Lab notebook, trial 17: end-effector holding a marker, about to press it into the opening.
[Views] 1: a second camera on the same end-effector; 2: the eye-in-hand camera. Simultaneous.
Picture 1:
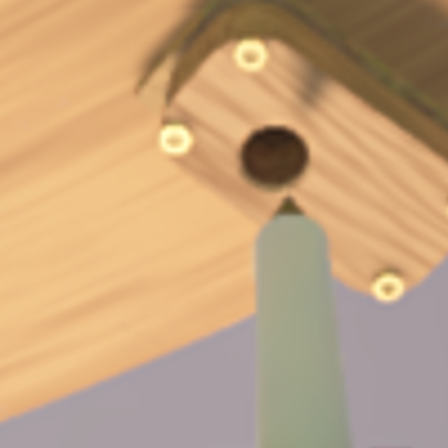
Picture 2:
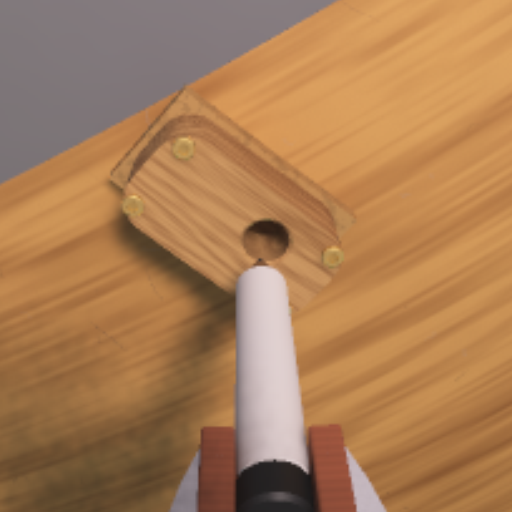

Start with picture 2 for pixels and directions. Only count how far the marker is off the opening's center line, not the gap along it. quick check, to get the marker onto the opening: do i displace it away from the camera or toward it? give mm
away from the camera, 1.9 mm
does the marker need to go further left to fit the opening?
no
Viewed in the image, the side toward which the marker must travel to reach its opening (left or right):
Right
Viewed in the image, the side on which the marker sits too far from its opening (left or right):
Left
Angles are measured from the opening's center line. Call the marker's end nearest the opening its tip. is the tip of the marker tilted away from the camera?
yes
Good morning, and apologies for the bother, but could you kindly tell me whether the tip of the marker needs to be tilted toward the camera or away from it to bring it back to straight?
Toward
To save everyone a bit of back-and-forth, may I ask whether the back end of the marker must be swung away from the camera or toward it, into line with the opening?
Away
